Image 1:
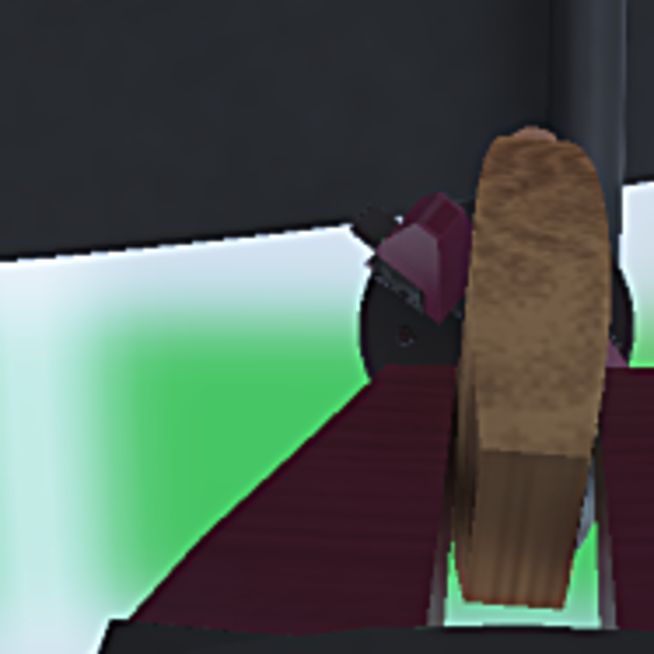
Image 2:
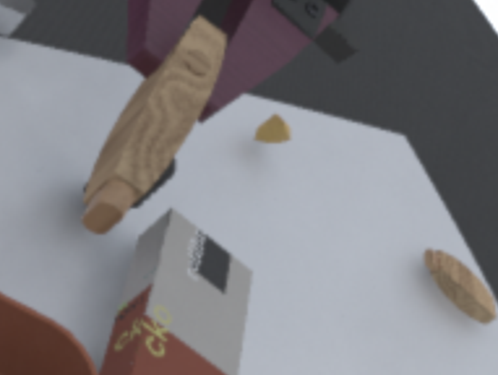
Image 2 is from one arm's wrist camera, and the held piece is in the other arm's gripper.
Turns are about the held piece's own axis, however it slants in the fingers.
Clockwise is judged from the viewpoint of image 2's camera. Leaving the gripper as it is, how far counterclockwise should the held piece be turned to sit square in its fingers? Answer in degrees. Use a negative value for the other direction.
-5
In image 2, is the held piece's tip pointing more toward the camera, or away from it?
Toward
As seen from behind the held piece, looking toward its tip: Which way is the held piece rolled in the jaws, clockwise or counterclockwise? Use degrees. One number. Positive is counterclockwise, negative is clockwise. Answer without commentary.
-5
